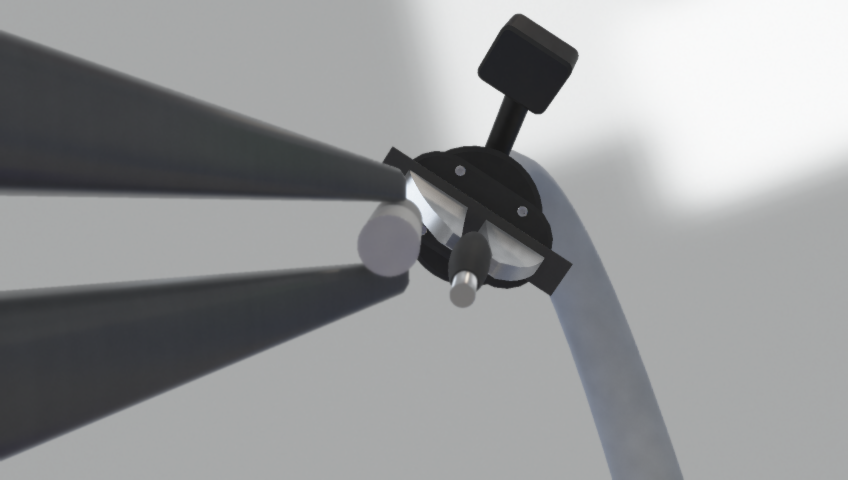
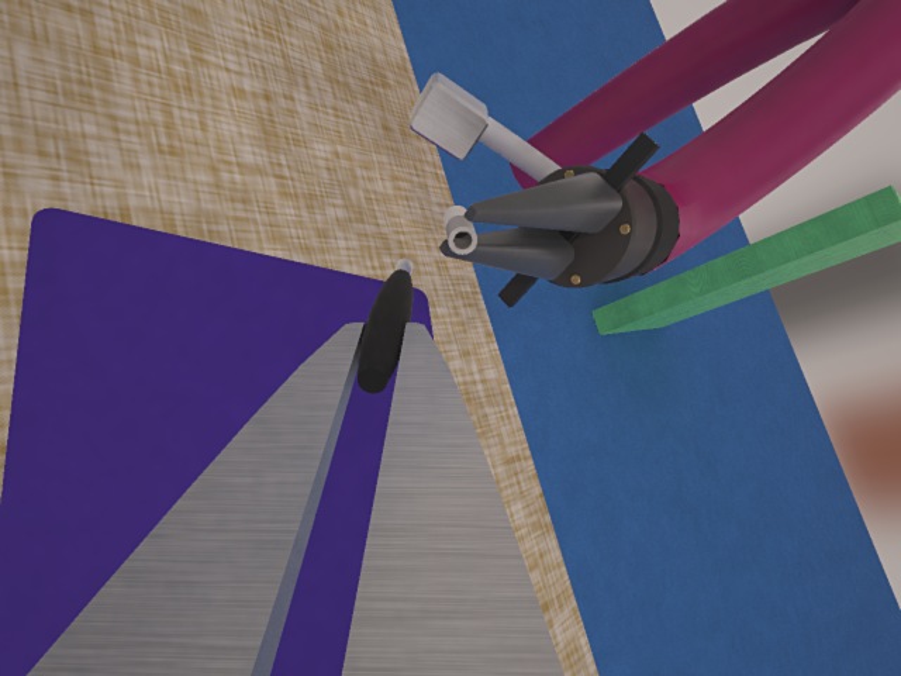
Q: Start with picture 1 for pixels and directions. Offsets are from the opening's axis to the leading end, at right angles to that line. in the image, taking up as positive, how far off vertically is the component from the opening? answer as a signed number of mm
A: -15.3 mm

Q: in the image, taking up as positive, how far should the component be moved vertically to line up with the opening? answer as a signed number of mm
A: +15.3 mm

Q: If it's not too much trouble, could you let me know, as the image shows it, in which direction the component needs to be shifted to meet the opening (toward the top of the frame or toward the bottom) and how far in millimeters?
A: Toward the top of the frame, 15.3 mm

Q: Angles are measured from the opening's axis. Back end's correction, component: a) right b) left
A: b

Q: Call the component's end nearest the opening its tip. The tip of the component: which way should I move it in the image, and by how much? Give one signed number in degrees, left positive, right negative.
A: -6°

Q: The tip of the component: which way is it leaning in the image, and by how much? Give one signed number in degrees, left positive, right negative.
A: 6°

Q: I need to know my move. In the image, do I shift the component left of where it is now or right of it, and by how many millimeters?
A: Left of it, 12.3 mm
